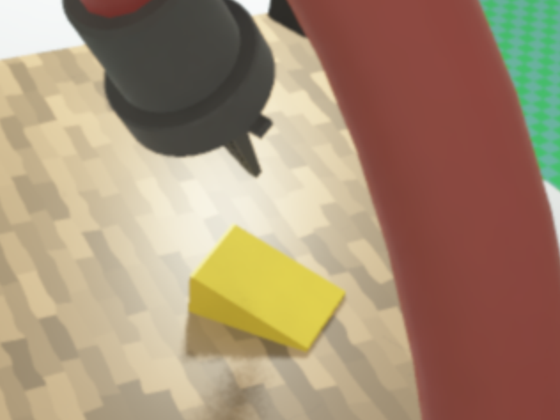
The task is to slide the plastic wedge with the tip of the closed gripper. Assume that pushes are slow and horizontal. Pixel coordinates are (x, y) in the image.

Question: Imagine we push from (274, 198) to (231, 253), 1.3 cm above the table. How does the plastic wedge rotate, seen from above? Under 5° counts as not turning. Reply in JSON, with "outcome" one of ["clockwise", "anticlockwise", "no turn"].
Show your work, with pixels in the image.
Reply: In the image, it goes mostly down.
The center of mass is at (252, 286). Projected to the push's height, it's at (253, 280).
The push's line passes left of the center of mass.
Pushing down, left of the center of mass, turns it counterclockwise.
Answer: {"outcome": "anticlockwise"}
